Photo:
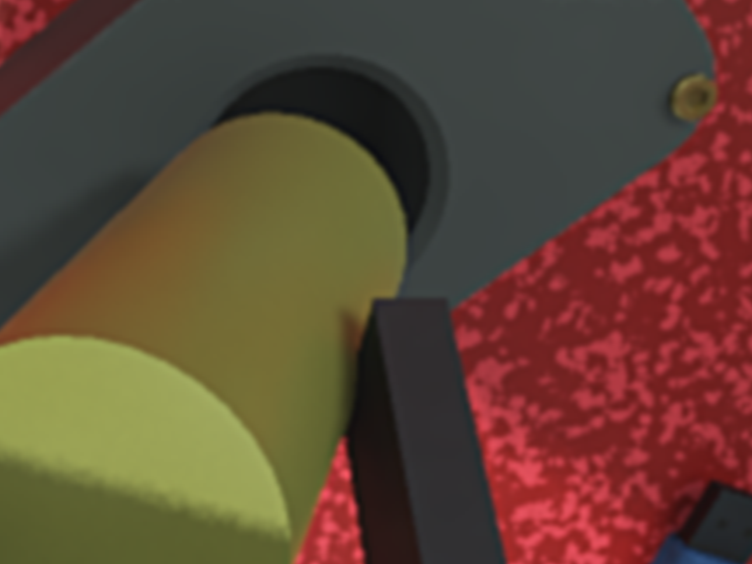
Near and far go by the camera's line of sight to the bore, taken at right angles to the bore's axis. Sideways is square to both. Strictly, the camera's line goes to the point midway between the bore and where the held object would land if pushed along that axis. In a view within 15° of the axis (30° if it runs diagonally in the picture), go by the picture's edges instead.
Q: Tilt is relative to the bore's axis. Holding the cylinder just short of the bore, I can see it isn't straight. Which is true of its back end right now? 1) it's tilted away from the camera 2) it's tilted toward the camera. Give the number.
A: 2
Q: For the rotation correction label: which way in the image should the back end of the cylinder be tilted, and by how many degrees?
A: Right, 18°
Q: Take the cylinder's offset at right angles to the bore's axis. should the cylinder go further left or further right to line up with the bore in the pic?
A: further right
